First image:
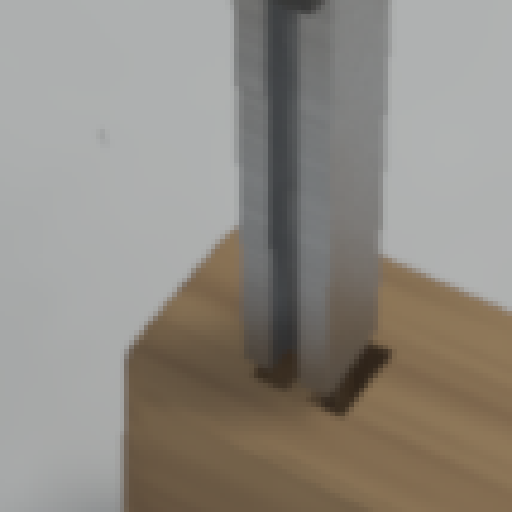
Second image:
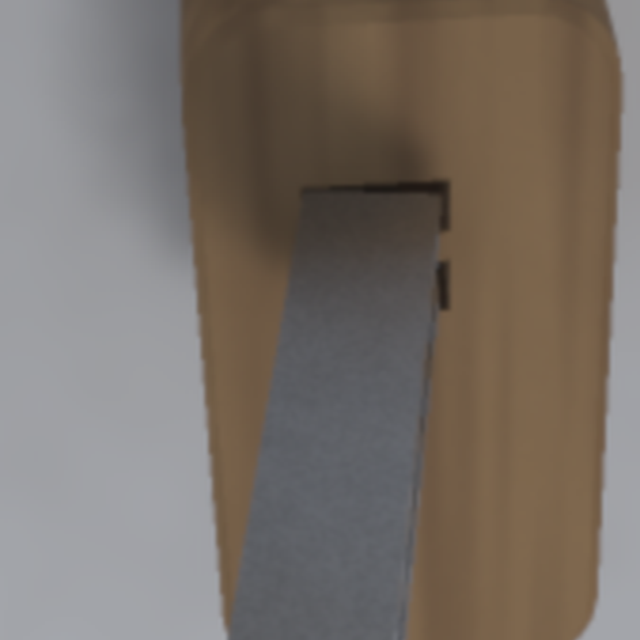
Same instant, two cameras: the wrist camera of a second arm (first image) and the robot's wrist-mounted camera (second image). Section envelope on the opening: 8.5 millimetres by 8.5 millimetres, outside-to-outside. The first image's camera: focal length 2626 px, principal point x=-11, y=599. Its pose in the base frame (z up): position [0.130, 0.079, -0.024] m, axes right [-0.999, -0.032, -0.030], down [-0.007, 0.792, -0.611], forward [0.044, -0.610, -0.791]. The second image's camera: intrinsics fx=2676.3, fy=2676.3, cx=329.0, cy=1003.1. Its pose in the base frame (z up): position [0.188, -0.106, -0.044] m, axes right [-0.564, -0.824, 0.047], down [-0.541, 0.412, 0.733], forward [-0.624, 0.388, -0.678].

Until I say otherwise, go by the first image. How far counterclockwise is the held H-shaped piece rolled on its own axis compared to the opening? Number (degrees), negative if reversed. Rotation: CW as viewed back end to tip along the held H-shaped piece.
-1
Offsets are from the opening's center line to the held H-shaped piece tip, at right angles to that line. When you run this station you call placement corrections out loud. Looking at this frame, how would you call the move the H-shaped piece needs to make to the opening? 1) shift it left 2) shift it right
2
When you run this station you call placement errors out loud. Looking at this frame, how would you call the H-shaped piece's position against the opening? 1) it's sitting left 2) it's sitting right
1
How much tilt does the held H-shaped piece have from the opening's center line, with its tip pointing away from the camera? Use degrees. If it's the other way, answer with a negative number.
+7
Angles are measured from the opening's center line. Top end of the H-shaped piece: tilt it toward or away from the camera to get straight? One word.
away
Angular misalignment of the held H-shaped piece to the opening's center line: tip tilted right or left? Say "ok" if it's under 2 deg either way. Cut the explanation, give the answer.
right
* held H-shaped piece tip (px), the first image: x=310, y=346
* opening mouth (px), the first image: x=322, y=363
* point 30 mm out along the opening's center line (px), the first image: x=352, y=79
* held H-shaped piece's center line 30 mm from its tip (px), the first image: x=312, y=92
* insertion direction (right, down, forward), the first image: [0.03, 0.61, 0.79]
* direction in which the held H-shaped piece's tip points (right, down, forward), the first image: [0.10, 0.52, 0.85]
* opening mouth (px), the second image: x=376, y=250
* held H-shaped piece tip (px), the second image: x=372, y=249
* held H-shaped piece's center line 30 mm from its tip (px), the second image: x=329, y=578
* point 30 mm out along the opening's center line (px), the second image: x=411, y=570
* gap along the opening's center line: 2 mm
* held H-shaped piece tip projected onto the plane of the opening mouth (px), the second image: x=371, y=233
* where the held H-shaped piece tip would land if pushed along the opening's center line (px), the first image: x=309, y=360
